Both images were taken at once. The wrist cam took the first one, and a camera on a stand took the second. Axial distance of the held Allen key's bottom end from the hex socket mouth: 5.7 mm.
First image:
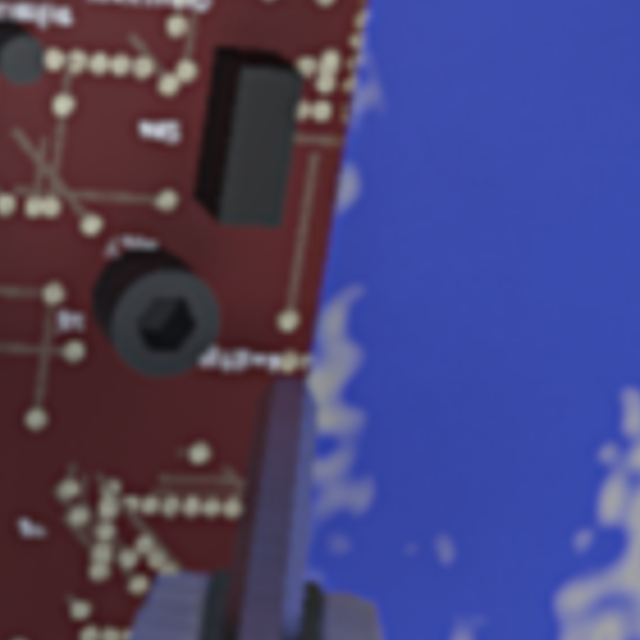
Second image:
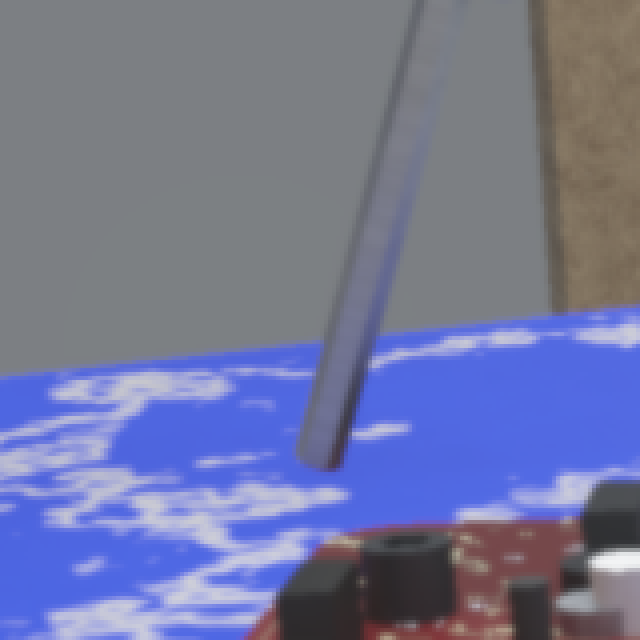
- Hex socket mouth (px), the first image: (166, 324)
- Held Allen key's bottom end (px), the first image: (288, 401)
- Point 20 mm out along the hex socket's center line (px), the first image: (254, 429)
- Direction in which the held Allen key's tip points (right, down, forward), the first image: [0.03, -0.26, 0.97]
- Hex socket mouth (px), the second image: (405, 541)
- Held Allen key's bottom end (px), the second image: (316, 464)
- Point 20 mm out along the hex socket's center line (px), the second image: (384, 288)
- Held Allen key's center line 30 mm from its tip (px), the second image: (414, 100)
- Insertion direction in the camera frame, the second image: [0.09, 0.98, 0.18]
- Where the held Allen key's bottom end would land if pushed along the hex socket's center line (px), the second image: (322, 535)
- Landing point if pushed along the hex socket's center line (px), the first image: (262, 372)
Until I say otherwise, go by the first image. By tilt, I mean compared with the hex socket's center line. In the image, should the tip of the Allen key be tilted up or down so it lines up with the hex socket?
up
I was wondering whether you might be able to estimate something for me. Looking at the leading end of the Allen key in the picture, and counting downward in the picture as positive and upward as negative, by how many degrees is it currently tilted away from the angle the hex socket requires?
+3°
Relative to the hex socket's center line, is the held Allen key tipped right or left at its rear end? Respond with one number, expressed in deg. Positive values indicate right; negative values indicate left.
-20
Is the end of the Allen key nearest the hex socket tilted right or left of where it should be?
right
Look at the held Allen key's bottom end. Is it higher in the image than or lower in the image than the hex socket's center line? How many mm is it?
Lower, 4 mm
